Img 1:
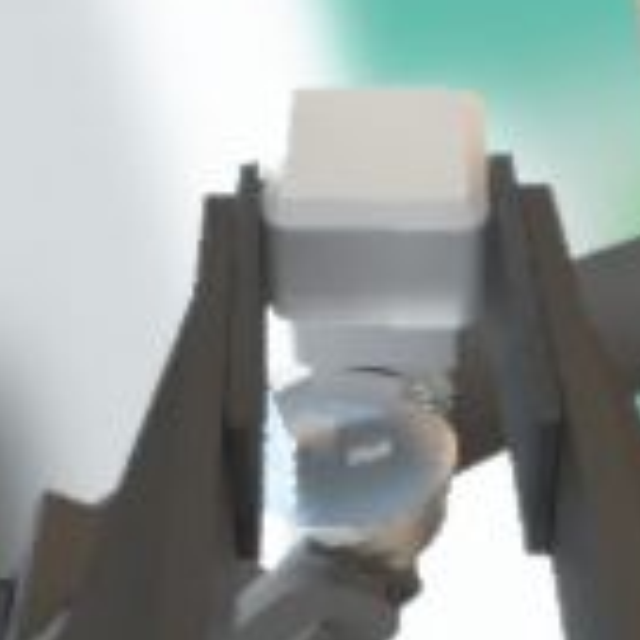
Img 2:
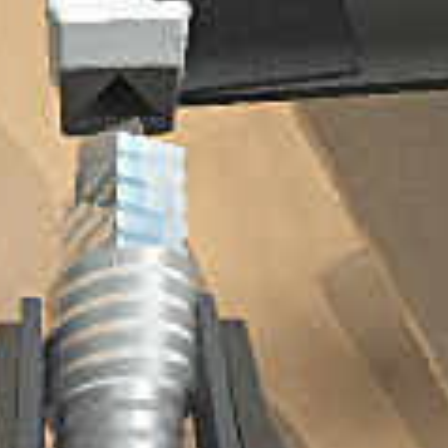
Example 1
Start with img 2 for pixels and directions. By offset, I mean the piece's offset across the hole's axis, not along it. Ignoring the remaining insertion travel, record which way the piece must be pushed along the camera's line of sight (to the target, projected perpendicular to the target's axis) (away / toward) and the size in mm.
Away, 1.9 mm
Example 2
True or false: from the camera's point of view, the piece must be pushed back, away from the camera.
True
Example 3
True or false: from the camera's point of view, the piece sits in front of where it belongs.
True
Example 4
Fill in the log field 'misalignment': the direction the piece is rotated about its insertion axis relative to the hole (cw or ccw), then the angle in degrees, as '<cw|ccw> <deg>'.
cw 23
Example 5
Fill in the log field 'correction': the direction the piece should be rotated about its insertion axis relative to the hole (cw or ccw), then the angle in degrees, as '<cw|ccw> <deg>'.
ccw 23
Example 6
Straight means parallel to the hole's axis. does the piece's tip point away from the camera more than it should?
yes
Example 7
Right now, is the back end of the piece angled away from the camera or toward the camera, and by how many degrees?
Toward the camera, 3 degrees
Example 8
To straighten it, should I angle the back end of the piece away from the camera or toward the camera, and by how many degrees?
Away from the camera, 3 degrees
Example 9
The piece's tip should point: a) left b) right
a
